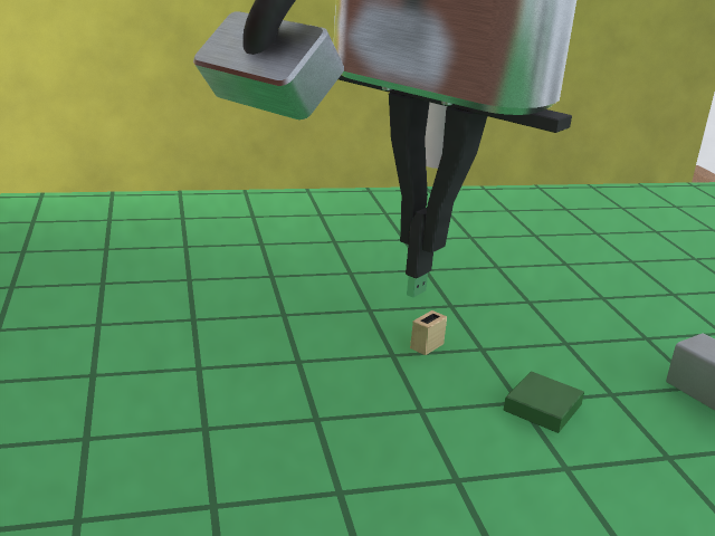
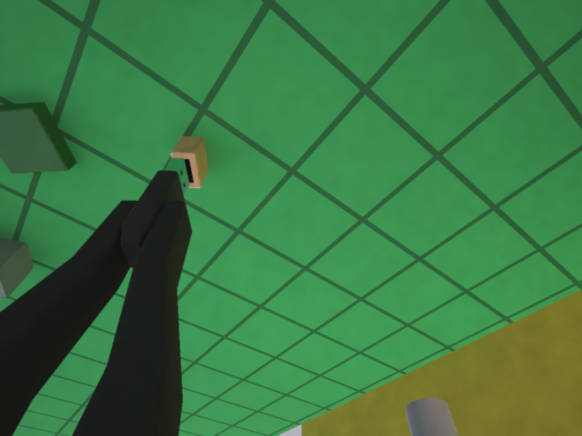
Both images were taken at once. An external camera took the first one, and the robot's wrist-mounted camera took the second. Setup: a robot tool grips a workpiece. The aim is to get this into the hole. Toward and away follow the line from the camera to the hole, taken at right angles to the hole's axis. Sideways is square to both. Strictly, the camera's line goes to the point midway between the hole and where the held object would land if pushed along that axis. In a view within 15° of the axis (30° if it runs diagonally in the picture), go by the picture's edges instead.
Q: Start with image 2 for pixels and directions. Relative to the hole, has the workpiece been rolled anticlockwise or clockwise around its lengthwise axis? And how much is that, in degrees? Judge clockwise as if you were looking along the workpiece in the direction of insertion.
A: anticlockwise, 1 degree

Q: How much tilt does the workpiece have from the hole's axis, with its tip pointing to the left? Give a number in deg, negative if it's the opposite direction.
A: 0

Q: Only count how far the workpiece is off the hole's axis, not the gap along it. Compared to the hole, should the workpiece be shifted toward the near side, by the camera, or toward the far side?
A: Toward the far side, 10.6 mm.

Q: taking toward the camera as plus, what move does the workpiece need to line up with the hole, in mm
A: -10.6 mm

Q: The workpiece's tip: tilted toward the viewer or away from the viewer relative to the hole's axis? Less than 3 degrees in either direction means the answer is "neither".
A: neither

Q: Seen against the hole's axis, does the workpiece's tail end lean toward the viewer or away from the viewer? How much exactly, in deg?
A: 0 degrees
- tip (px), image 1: (416, 293)
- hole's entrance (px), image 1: (430, 318)
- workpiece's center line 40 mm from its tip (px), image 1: (423, 223)
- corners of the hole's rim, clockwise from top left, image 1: (419, 320), (433, 313), (440, 316), (427, 324)
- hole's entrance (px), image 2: (186, 171)
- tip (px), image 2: (181, 171)
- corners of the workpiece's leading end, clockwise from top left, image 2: (172, 157), (184, 157), (189, 184), (178, 184)
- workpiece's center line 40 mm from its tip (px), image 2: (143, 239)
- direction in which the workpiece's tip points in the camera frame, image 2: [0.00, -0.61, 0.79]
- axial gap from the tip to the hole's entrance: 17.4 mm
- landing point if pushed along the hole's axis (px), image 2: (192, 151)
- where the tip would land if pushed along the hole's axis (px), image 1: (413, 321)
